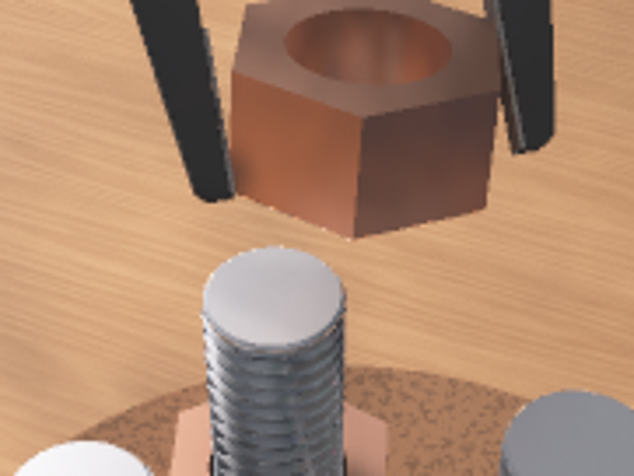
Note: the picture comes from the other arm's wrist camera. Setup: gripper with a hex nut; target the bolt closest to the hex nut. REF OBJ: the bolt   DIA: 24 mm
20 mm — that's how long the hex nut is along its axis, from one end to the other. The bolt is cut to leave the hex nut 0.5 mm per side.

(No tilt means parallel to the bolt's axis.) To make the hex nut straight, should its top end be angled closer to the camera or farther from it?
It should be angled closer to the camera.

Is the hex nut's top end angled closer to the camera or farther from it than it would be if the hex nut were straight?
It's angled farther from the camera.

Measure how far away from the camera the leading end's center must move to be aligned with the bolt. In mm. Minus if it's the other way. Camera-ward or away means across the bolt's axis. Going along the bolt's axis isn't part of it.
-6.6

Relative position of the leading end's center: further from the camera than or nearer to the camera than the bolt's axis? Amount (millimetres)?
6.6 mm further

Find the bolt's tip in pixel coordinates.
(273, 294)

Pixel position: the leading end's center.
(358, 164)

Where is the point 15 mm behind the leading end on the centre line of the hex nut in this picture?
(365, 77)

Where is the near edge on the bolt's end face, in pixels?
(272, 345)

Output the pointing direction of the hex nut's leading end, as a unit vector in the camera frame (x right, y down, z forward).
[-0.03, 0.83, 0.56]

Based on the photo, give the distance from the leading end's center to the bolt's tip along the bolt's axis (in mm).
22.4

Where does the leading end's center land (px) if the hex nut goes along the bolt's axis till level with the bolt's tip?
(356, 265)

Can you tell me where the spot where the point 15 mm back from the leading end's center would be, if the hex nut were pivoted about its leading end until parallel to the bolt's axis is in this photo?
(360, 89)

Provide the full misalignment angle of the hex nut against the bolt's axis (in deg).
13
